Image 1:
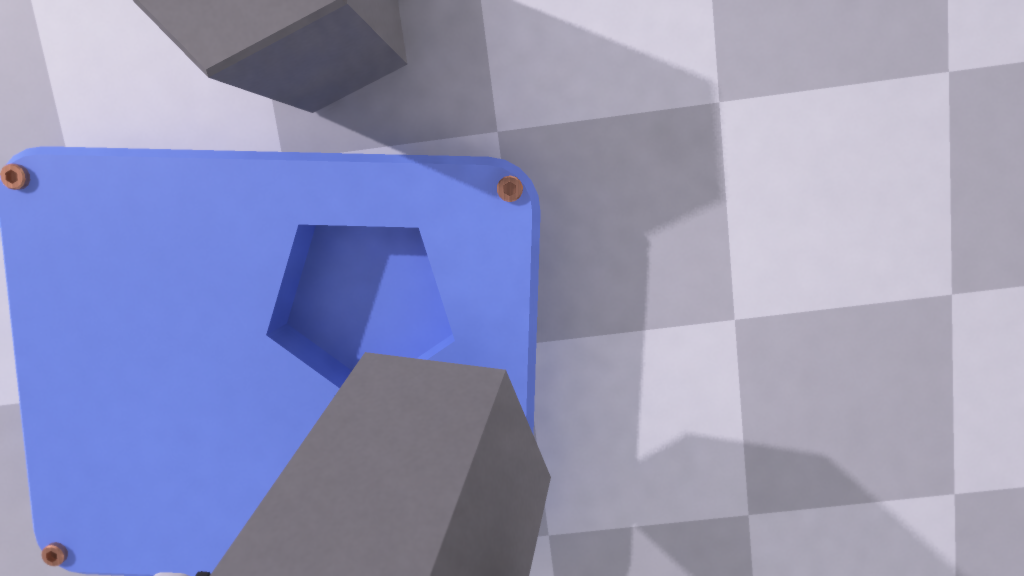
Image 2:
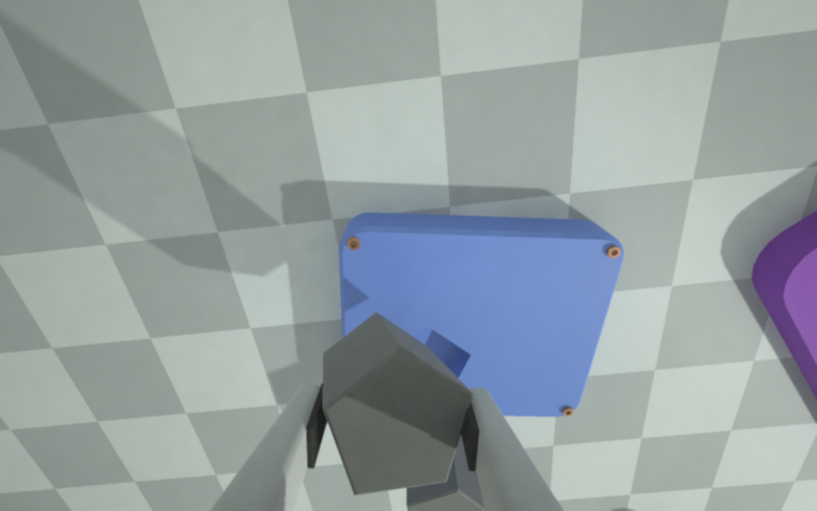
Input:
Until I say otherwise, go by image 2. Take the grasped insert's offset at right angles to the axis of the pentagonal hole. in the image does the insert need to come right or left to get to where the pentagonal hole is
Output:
right
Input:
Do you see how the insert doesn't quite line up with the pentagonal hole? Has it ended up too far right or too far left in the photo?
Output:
It's ended up too far left.
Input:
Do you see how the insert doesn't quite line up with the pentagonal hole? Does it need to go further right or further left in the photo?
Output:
It needs to go further right.
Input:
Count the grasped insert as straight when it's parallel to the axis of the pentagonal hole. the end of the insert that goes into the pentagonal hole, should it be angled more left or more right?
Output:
right
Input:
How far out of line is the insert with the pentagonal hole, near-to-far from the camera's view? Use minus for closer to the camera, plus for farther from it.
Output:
-16.0 mm
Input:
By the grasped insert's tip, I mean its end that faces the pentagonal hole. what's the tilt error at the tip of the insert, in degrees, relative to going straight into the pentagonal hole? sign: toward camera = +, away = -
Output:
-22°
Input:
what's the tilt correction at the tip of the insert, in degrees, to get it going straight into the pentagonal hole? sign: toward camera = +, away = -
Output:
+22°
